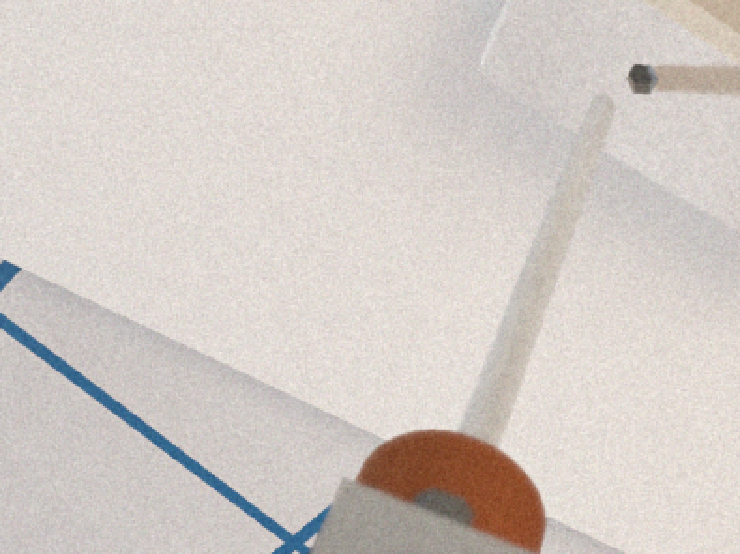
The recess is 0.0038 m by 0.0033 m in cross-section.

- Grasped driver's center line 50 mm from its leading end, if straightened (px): (589, 321)
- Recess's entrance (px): (642, 79)
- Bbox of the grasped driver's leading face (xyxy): [588, 94, 616, 120]
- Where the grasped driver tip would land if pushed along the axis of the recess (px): (604, 77)
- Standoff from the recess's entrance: 10.0 mm
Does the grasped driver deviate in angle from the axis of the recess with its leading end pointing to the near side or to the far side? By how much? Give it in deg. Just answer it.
Near side, 1 degree
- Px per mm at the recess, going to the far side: 9.1
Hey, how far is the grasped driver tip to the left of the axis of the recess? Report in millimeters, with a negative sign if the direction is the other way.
4.4
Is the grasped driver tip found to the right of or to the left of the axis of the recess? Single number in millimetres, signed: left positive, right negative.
4.4
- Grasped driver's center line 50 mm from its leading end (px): (519, 329)
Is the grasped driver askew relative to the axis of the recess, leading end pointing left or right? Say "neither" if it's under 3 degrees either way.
Right
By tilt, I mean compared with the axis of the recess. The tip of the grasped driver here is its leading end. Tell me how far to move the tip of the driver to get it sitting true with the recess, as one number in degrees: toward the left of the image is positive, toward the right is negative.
6°
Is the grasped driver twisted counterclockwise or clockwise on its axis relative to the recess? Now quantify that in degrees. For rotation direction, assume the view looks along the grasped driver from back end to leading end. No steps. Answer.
Counterclockwise, 5 degrees
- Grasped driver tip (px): (602, 107)
